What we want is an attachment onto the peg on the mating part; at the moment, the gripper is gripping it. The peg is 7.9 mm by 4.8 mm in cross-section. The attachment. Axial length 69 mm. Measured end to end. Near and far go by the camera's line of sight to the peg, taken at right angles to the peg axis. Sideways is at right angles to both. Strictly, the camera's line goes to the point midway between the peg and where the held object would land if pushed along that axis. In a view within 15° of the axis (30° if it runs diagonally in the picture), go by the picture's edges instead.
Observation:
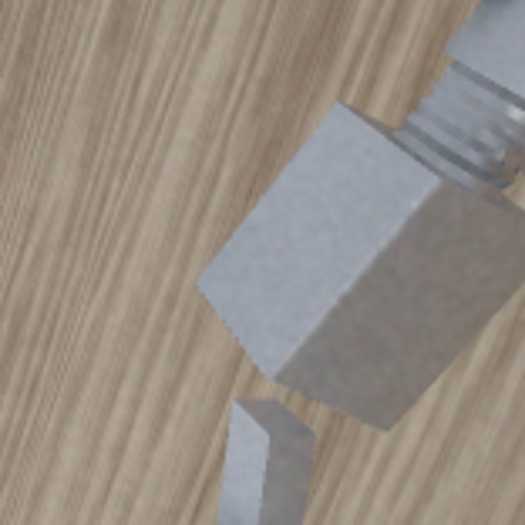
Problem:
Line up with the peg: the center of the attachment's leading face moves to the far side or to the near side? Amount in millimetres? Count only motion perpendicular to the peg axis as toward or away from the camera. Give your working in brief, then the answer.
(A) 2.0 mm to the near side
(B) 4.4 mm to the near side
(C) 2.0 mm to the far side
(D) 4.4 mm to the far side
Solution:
Leading end at (285, 354), peg at (273, 416)
Gap along the axis ≈ 6.4 mm
Pushed straight on, it lands at (278, 409)
Its miss has a component of 7.6 px to the far side
Scale that way ≈ 3.89 px/mm
Offset = 7.6 / 3.89 = 2.0 mm
Final answer: A
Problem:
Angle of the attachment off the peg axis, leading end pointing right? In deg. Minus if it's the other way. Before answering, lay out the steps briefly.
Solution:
Leading end at (285, 354)
30 mm back along its center line: (479, 124)
If it were straight, that would be at (323, 79)
The difference has a component of 163.1 px right
At about 11.92 px/mm, that's 163.1 / 11.92 = 13.7 mm
Its tail end leans asin(13.7 / 30) = 27° that way, so its leading end points left
Final answer: -27
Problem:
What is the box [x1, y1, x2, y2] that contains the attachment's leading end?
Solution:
[190, 281, 392, 437]
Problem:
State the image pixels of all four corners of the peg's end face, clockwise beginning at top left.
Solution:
(232, 399), (276, 399), (316, 434), (269, 434)
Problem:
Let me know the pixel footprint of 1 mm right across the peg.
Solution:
10.8
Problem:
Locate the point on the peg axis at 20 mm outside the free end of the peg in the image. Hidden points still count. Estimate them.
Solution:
(297, 238)
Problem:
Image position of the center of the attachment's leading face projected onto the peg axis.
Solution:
(280, 360)
